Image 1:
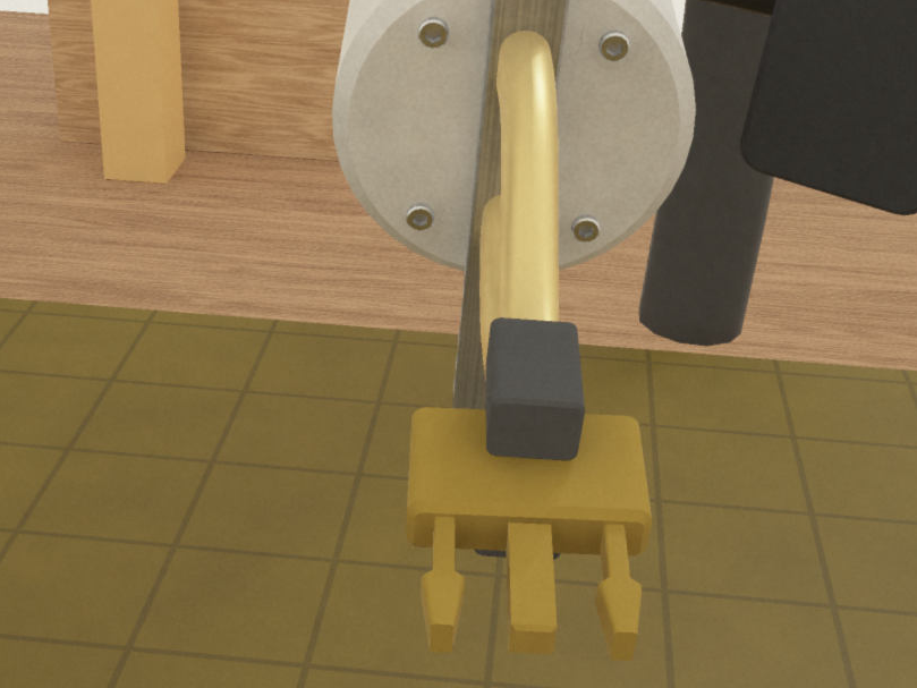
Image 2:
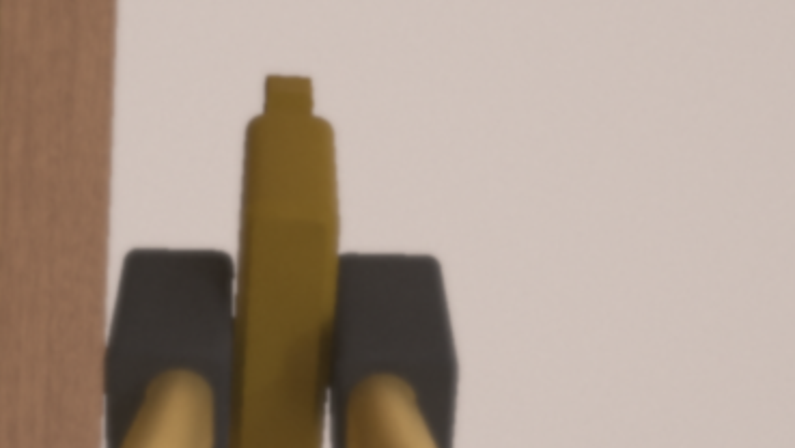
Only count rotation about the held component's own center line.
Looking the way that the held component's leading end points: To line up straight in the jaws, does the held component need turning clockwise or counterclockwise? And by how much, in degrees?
Counterclockwise, 2°
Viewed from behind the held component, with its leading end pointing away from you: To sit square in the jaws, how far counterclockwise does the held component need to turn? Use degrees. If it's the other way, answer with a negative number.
2
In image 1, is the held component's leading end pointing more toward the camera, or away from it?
Toward
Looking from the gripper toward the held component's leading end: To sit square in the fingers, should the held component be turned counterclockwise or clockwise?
Counterclockwise
